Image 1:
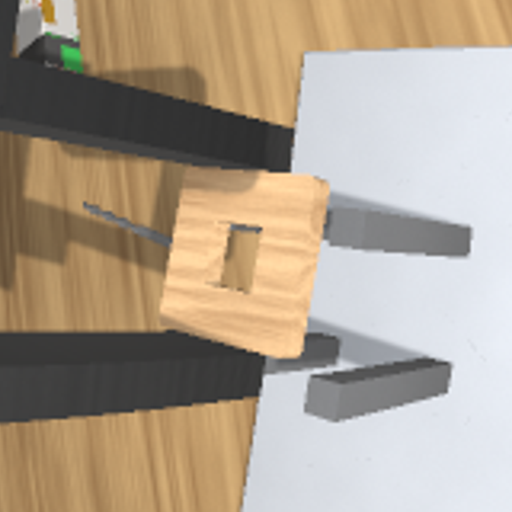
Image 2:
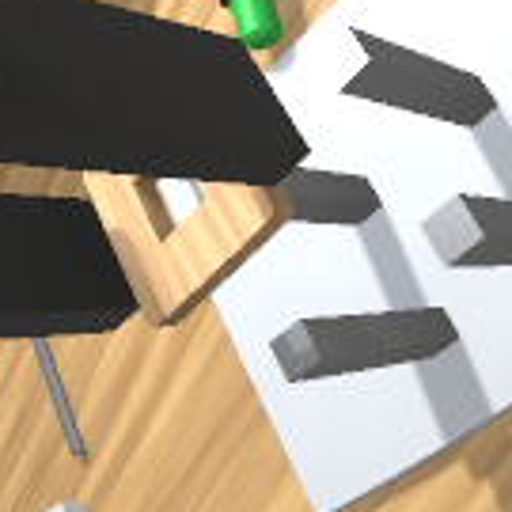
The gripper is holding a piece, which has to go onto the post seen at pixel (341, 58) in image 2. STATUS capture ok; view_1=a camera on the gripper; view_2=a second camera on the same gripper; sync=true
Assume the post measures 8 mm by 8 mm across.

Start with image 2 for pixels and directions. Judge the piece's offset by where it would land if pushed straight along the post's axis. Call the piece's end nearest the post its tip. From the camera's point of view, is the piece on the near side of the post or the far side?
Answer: The far side.
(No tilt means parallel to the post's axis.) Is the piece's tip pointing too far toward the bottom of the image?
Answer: No
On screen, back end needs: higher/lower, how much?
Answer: Higher, 3.1°
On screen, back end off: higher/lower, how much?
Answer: Lower, 3.1°
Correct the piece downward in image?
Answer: No
